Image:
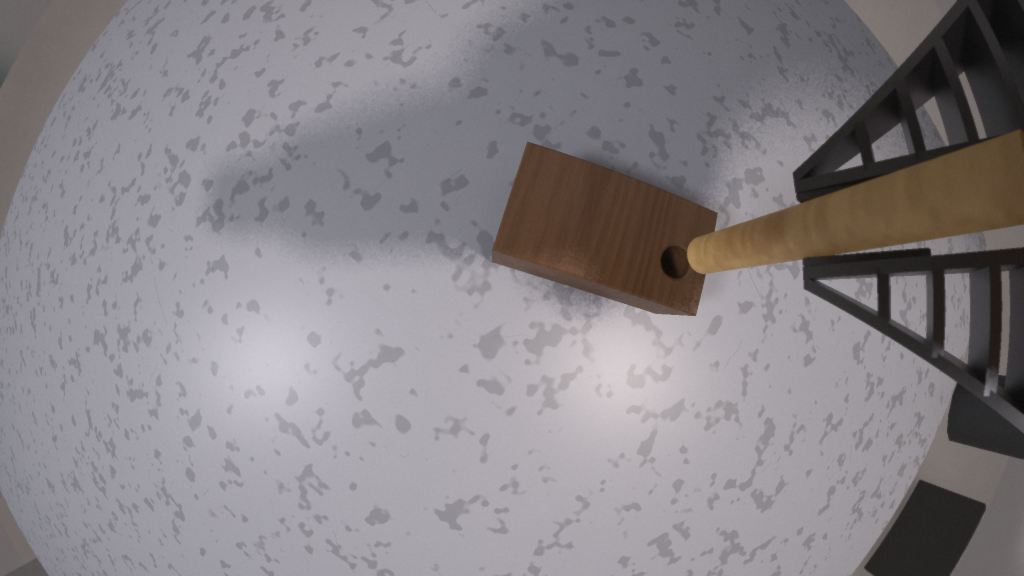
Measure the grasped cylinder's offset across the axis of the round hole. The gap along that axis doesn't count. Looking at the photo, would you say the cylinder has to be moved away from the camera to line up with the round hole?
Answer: Yes
